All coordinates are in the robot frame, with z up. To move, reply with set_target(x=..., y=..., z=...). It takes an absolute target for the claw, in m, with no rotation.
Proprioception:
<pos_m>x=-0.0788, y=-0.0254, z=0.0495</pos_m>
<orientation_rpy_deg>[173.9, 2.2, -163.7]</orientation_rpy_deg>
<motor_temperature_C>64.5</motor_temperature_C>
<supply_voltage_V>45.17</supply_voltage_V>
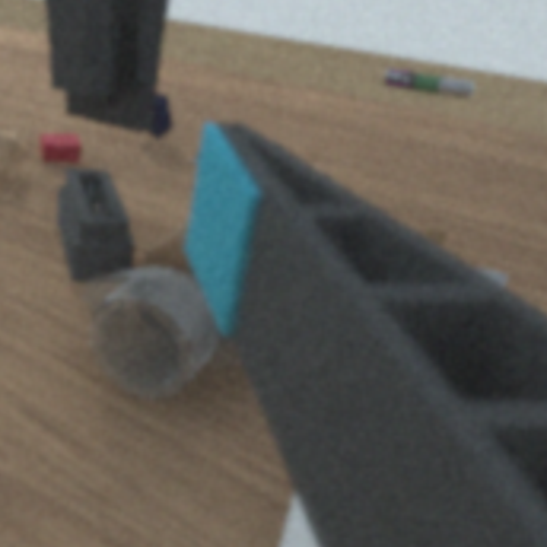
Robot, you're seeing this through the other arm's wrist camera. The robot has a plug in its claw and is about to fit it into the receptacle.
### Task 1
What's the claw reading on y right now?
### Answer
-0.0254
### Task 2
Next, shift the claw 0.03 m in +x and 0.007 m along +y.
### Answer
set_target(x=-0.0488, y=-0.0184, z=0.0495)
